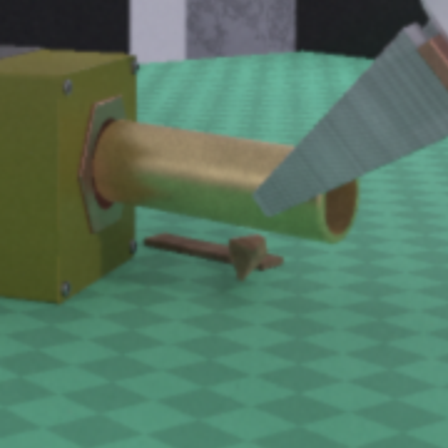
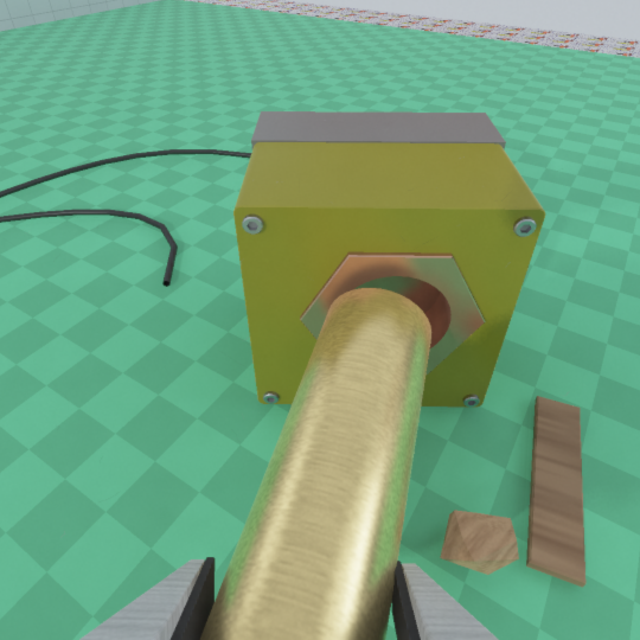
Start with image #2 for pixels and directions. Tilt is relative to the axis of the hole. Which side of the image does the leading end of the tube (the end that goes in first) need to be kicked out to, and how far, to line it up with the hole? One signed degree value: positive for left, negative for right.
15°

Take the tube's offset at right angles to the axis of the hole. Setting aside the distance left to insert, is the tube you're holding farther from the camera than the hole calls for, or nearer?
Nearer

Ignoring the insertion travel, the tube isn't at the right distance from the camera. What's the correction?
Move it farther from the camera.

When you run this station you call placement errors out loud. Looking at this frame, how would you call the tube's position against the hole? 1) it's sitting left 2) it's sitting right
1

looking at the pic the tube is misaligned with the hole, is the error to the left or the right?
to the left
